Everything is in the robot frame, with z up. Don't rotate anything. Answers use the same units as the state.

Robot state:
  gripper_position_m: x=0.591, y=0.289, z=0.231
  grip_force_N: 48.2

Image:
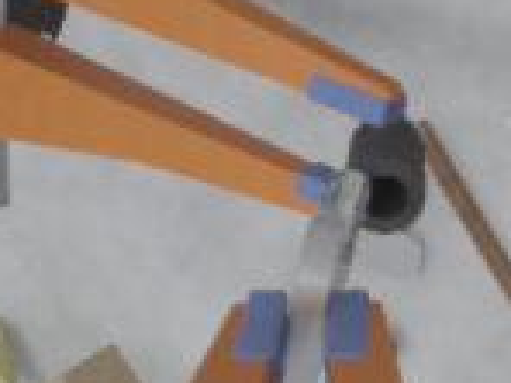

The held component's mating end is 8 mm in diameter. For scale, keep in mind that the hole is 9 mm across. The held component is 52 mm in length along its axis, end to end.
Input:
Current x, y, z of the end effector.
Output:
x=0.591, y=0.289, z=0.231
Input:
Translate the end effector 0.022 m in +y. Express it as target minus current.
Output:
x=0.000, y=0.022, z=0.000
